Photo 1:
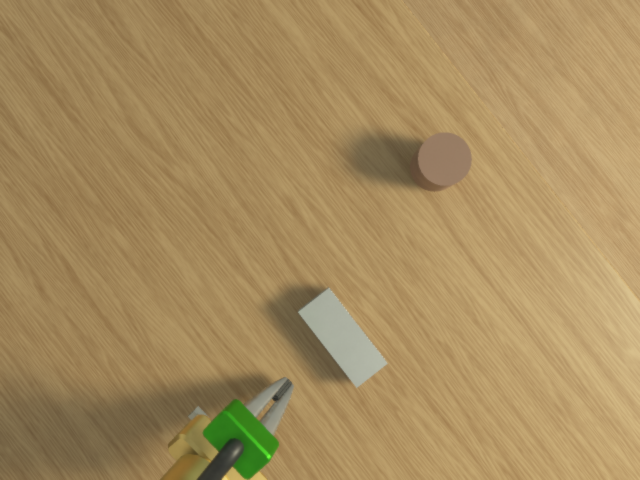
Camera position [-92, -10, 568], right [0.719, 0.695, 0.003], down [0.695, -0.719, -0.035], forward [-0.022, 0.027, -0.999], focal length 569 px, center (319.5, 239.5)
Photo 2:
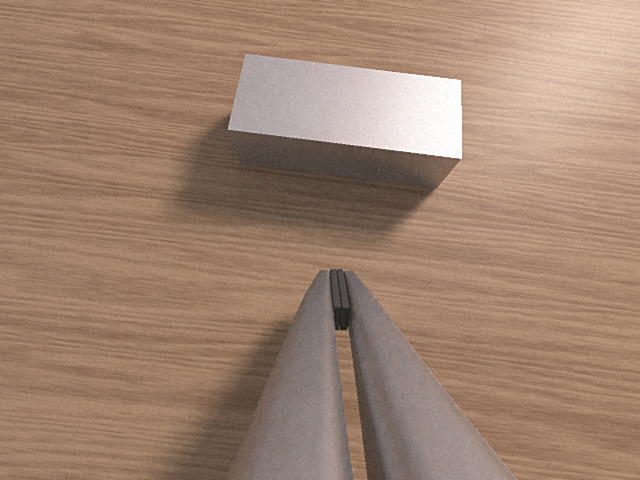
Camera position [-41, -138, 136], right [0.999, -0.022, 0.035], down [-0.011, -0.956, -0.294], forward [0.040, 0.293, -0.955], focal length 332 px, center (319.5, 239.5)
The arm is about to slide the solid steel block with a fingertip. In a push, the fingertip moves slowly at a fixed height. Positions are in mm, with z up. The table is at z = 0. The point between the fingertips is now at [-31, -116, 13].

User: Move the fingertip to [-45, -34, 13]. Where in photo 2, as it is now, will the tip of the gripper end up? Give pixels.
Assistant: [297, 98]

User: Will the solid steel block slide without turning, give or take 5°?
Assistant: No.

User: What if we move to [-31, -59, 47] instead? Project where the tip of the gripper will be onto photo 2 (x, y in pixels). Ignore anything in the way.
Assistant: [337, 88]

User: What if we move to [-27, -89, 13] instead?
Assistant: [342, 212]
